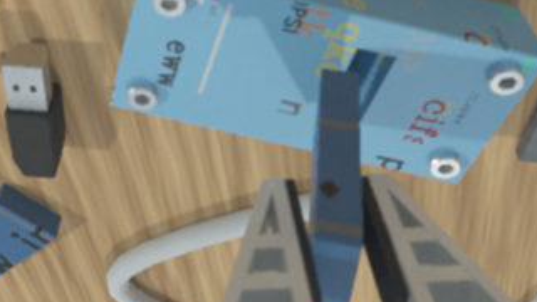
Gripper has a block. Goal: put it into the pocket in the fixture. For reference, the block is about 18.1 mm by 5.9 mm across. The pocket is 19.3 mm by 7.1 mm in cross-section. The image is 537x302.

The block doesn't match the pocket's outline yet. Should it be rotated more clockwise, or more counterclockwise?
It should be rotated more clockwise.
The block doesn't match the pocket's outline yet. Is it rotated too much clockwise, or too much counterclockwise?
It's rotated too much counterclockwise.
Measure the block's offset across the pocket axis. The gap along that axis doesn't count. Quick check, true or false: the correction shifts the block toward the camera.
False
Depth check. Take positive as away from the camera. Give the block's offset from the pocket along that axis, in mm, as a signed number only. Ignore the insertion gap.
-2.9
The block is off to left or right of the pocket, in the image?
Left
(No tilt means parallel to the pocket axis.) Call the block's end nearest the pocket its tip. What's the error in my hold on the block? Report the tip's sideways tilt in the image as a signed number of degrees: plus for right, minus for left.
8°
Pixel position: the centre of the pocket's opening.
[356, 91]
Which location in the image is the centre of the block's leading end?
[334, 107]
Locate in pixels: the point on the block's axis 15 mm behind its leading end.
[333, 184]
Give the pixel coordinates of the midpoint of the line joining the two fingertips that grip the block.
[323, 193]
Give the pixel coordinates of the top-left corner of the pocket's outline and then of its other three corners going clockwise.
[357, 47], [397, 57], [354, 131], [318, 123]
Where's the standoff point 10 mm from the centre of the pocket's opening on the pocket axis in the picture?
[365, 136]
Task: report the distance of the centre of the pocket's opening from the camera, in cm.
12.0 cm
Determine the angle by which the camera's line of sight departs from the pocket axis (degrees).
46
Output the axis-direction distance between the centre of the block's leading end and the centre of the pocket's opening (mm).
5.7
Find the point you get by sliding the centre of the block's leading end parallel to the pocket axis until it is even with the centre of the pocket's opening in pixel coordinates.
[330, 83]
